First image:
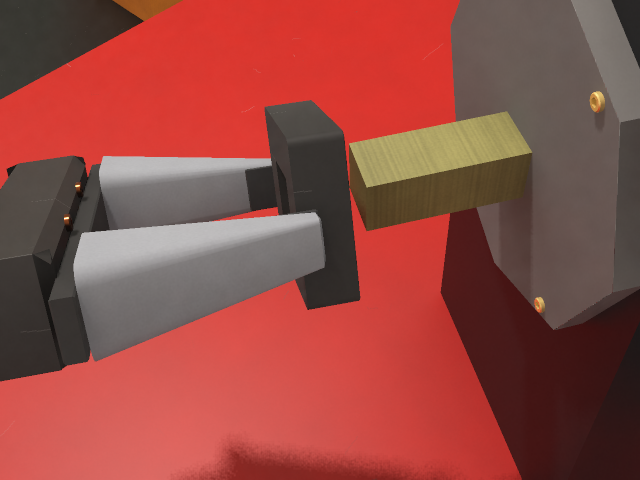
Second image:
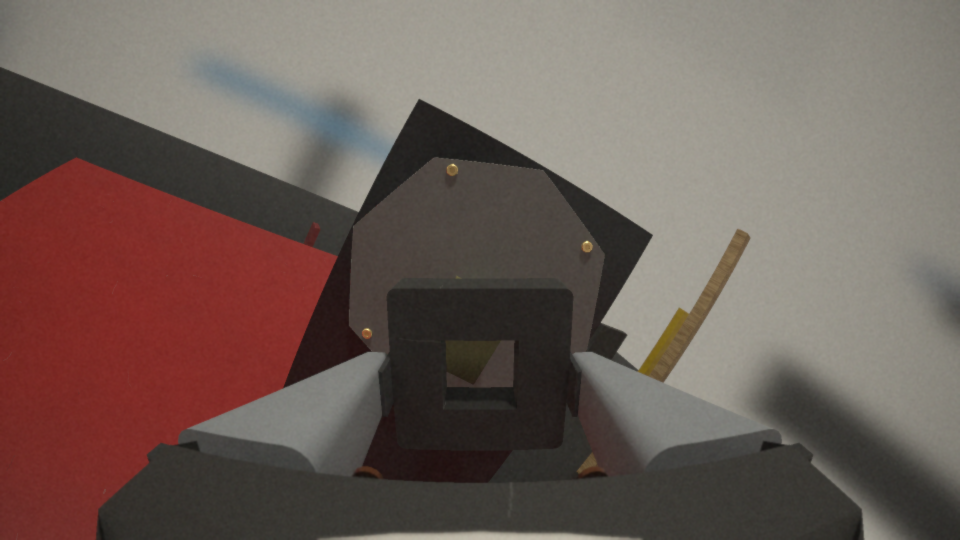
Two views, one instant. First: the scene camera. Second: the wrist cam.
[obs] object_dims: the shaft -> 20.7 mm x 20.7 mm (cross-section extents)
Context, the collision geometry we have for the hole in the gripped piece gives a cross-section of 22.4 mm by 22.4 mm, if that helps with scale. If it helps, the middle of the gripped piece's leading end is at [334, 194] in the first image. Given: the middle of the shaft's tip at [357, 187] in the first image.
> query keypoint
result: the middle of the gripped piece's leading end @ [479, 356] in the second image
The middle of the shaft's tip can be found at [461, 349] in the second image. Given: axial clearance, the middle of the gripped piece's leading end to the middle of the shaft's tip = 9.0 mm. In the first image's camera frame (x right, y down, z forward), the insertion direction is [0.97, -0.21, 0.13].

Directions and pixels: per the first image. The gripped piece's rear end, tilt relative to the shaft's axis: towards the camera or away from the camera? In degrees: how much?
0 degrees
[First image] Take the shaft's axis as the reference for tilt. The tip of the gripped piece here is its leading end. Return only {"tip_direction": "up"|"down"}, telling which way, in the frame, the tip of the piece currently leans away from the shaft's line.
{"tip_direction": "down"}
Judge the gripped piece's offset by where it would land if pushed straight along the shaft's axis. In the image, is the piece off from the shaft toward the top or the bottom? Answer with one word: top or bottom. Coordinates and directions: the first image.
bottom
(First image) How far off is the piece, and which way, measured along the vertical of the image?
0.8 mm toward the bottom
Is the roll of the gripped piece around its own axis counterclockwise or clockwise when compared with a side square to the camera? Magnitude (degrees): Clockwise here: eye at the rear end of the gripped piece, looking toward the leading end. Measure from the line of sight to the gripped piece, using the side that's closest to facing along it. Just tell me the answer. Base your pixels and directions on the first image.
Clockwise, 18 degrees
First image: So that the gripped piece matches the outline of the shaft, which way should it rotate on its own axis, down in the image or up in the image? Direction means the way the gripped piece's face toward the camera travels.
Down
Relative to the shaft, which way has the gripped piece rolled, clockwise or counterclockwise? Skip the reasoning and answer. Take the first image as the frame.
Counterclockwise
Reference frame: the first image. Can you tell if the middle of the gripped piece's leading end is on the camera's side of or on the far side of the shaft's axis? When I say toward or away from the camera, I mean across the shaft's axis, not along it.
Camera's side
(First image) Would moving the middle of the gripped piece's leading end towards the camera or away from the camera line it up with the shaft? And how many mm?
Away, 6.3 mm
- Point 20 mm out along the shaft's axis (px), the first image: [298, 200]
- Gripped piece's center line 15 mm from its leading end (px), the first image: [288, 202]
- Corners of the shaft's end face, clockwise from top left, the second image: [449, 311], [502, 338], [473, 384], [422, 359]
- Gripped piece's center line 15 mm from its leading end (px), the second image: [479, 375]
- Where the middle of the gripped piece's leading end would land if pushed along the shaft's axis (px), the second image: [479, 346]
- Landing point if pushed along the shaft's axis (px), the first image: [361, 189]
